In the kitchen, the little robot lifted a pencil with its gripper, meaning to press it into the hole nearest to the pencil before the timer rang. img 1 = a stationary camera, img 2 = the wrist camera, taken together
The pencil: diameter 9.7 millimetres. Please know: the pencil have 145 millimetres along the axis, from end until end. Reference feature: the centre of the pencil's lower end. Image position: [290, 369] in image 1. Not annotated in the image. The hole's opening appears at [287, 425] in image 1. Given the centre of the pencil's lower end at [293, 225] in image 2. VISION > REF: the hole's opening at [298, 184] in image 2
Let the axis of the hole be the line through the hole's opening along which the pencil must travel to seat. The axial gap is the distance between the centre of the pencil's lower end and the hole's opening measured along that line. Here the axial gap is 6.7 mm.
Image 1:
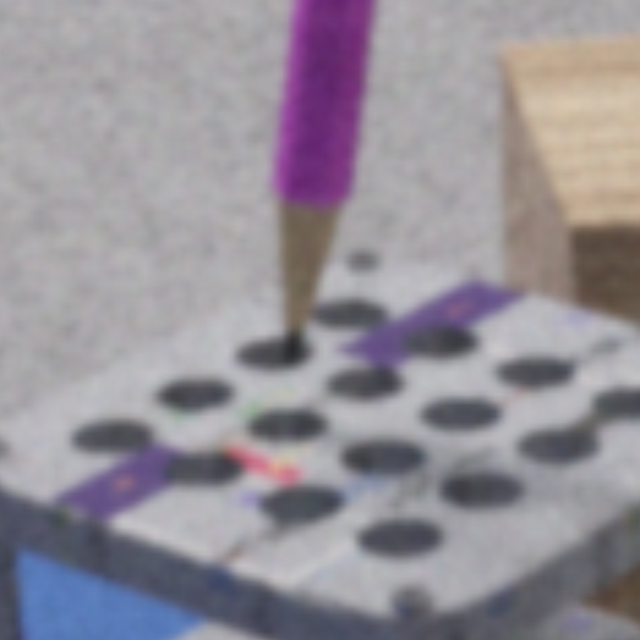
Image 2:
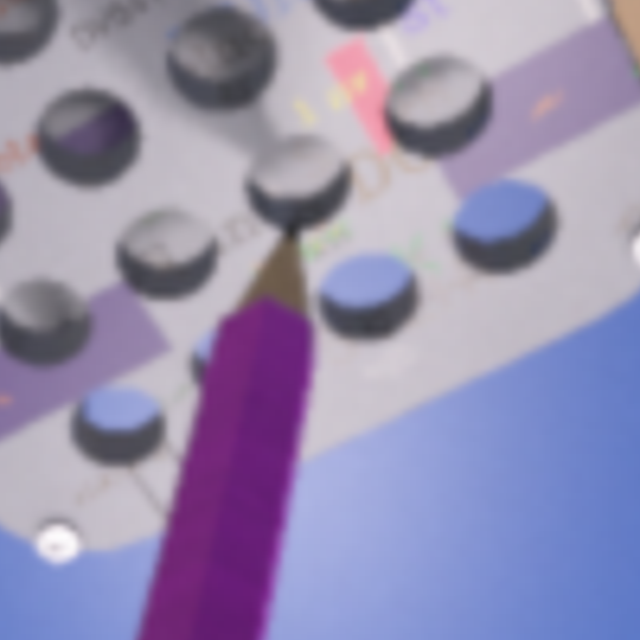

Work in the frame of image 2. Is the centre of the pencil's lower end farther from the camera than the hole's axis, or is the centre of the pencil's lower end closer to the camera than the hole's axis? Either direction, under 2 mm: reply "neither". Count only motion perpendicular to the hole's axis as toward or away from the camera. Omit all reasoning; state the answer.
neither

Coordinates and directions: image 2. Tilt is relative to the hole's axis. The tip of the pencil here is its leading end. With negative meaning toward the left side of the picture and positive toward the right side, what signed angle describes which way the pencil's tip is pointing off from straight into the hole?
+9°

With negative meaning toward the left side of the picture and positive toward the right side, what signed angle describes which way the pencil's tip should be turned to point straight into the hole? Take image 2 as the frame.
-9°

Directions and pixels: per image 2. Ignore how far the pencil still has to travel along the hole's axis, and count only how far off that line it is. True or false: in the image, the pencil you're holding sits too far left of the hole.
True
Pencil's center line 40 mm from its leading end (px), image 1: [329, 42]
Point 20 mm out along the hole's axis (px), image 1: [281, 266]
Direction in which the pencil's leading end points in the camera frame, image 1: [-0.12, 0.96, 0.25]
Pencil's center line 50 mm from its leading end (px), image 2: [224, 540]
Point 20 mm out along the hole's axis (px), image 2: [310, 290]
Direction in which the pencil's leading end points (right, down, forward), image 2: [0.21, -0.64, 0.74]
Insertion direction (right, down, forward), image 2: [0.05, -0.66, 0.75]
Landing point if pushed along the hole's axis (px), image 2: [289, 191]
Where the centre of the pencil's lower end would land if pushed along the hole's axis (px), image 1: [292, 422]
